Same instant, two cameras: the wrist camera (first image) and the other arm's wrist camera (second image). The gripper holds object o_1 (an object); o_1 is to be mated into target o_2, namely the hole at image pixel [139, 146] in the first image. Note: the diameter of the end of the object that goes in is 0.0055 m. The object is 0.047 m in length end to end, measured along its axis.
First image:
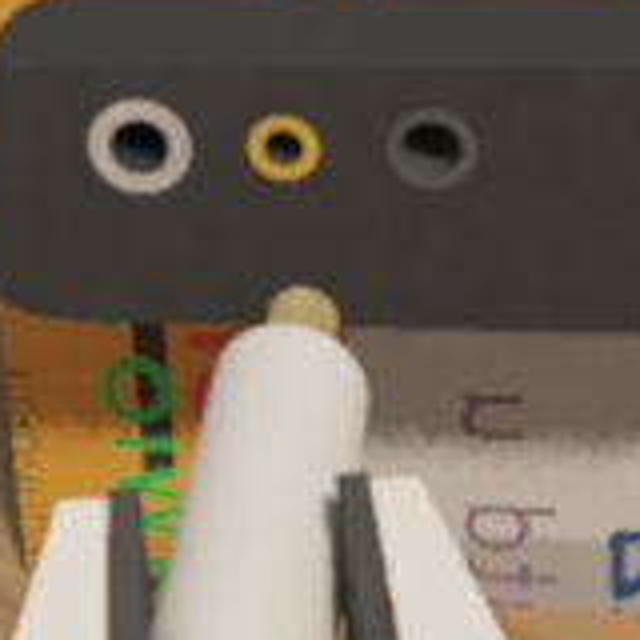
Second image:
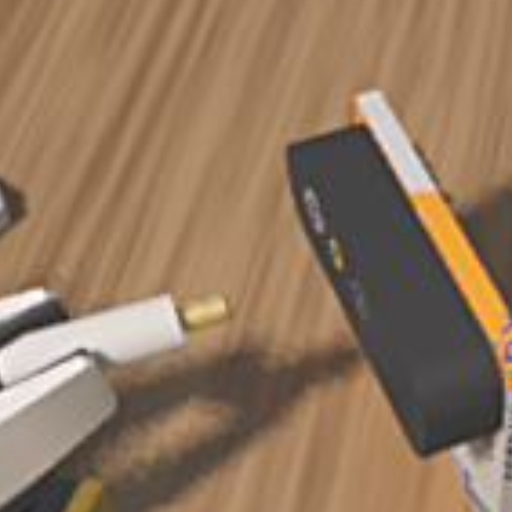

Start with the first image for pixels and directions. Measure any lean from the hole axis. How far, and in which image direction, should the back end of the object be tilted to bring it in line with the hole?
2° to the right
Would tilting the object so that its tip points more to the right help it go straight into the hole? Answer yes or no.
no
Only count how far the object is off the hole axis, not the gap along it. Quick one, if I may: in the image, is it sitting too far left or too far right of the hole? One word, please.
right
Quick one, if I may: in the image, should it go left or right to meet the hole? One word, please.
left
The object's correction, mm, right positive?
-17 mm
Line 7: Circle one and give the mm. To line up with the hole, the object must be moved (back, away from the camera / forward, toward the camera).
Back, away from the camera, 3 mm
